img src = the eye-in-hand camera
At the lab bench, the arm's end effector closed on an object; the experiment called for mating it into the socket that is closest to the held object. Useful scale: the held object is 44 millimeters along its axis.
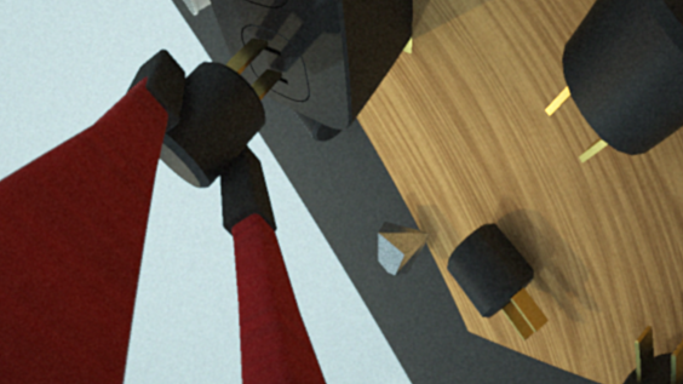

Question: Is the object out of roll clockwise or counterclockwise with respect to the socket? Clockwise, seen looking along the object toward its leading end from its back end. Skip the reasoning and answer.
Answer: counterclockwise
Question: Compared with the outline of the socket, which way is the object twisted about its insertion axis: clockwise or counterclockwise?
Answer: It's twisted counterclockwise.
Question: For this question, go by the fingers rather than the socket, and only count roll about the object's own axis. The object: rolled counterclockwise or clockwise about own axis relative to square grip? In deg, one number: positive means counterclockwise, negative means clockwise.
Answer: -21
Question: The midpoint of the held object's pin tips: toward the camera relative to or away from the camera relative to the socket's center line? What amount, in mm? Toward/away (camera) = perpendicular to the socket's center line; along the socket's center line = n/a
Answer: toward, 2 mm
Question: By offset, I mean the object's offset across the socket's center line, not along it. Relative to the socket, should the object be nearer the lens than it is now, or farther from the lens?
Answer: Farther
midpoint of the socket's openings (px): x=275, y=64
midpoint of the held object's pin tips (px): x=268, y=56
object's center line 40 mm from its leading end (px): x=180, y=148
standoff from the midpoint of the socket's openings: 0 mm
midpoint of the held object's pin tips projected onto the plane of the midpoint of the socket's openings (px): x=269, y=55
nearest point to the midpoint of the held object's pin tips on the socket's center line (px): x=274, y=65
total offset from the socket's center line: 4 mm
